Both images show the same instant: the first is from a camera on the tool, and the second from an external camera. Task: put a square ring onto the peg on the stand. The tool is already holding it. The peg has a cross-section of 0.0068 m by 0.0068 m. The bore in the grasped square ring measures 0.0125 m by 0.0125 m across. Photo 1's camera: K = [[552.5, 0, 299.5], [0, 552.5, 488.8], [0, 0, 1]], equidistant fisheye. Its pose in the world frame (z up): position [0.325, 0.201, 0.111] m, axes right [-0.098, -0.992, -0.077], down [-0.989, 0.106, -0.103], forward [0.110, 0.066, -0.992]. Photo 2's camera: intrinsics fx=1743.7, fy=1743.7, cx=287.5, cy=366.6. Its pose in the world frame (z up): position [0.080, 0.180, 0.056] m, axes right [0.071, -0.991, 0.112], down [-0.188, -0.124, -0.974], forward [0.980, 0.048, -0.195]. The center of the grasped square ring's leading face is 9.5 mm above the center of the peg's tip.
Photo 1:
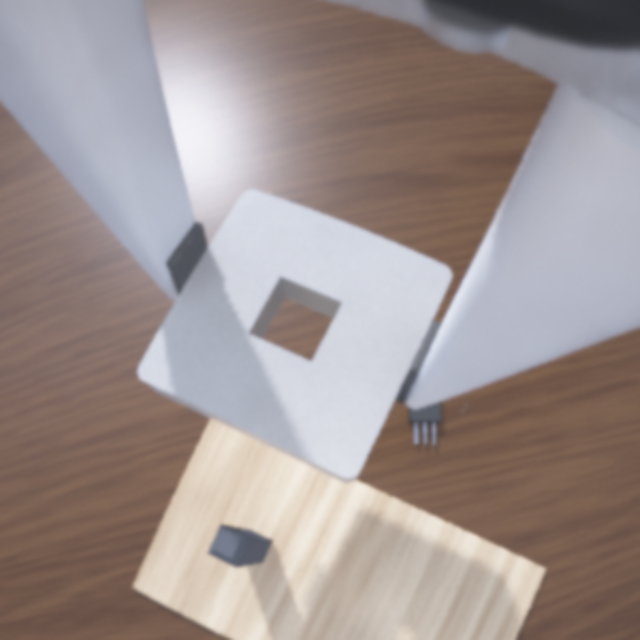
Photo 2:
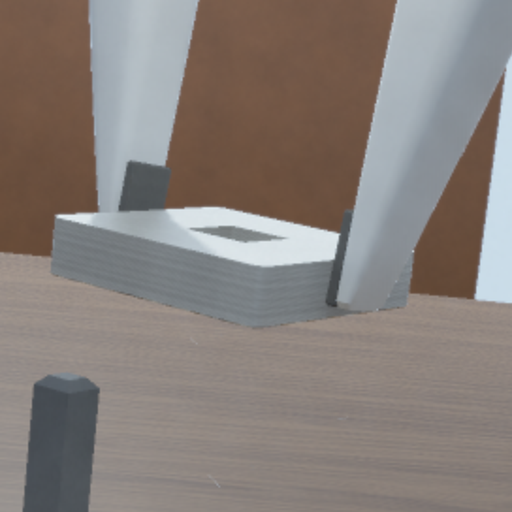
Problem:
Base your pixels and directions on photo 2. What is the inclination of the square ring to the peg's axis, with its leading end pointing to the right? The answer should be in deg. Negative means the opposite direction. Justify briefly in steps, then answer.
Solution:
Leading end at (231, 290)
10 mm back along its center line: (238, 231)
If it were straight, that would be at (237, 230)
The difference has a component of 0.4 px to the right
At about 6.07 px/mm, that's 0.4 / 6.07 = 0.1 mm
Its tail end leans asin(0.1 / 10) = 1° that way, so its leading end points to the left
So: -1
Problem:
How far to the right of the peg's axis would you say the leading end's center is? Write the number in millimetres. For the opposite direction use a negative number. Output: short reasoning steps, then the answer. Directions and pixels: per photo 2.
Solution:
Leading end at (231, 290), peg at (67, 376)
Gap along the axis ≈ 9.5 mm
Pushed straight on, it lands at (225, 346)
Its miss has a component of 153.2 px to the right
Scale that way ≈ 6.41 px/mm
Offset = 153.2 / 6.41 = 23.9 mm
So: 23.9
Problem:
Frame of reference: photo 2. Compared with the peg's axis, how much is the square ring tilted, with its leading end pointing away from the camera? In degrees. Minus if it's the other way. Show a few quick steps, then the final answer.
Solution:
If it were straight, the square ring would be seen about 81° from end-on
It's seen about 80° from end-on
Its tail end leans 81 - 80 = 1° nearer to the camera, so its leading end points further from the camera
So: 1
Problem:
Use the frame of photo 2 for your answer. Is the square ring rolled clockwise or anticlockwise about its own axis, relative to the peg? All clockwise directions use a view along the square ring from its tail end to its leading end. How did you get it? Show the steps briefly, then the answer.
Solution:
Across its leading end, its midline runs from (133, 265) to (338, 317)
Matched to the peg, that would run from (130, 265) to (340, 317)
So it's rolled about 2° clockwise
So: clockwise
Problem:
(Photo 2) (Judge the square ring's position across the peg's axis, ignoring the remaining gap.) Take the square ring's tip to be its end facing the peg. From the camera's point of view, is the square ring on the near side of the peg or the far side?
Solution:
The far side.
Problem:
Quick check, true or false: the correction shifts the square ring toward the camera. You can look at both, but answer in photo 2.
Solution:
True
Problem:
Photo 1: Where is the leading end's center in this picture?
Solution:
(299, 336)
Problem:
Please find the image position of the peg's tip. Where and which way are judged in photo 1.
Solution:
(226, 545)
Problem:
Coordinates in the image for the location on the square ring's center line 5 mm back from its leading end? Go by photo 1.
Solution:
(297, 326)
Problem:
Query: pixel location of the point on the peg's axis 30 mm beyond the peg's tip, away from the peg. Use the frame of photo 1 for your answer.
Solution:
(185, 545)
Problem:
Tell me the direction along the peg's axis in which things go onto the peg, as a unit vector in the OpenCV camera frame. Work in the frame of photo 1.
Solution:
[0.08, 0.10, 0.99]
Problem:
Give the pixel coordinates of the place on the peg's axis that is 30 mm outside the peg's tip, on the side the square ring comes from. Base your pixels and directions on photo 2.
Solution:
(86, 171)
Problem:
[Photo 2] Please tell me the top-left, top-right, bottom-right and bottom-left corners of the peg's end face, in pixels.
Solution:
(48, 374), (66, 372), (86, 377), (68, 380)
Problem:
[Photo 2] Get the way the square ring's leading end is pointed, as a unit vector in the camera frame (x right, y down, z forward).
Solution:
[-0.12, 0.97, 0.22]
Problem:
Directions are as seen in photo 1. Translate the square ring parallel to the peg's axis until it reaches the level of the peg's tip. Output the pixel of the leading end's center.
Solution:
(302, 352)
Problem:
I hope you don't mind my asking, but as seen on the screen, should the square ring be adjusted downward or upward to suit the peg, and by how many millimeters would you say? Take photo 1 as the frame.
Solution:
Downward, 40.0 mm
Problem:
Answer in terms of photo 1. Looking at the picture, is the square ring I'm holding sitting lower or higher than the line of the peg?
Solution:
higher
